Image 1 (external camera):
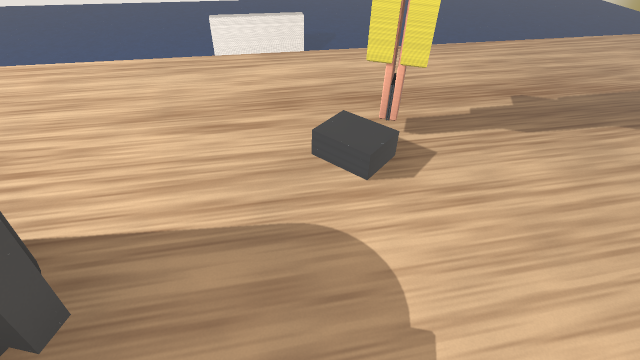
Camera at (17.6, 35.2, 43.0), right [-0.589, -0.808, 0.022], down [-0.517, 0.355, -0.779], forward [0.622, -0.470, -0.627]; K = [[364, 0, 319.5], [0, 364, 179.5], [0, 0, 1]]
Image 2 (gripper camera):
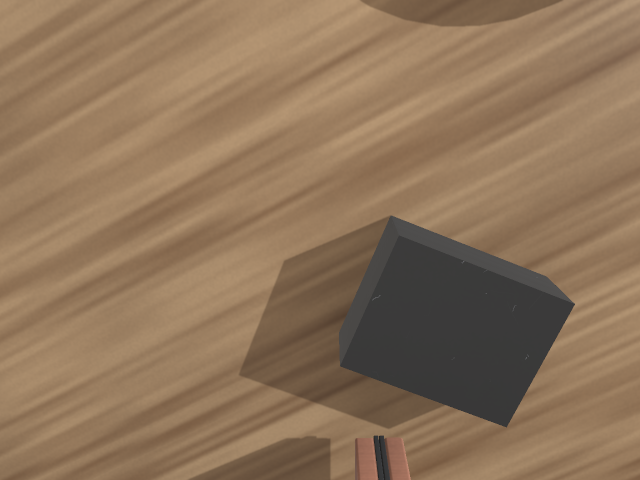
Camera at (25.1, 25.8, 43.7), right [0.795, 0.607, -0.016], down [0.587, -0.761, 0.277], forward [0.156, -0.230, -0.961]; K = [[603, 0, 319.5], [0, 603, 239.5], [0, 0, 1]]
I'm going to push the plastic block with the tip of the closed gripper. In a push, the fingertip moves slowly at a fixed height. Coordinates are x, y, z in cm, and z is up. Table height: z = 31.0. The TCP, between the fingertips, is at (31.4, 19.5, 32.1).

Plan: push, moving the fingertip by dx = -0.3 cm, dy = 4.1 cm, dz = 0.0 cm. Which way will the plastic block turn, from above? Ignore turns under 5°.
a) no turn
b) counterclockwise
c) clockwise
b
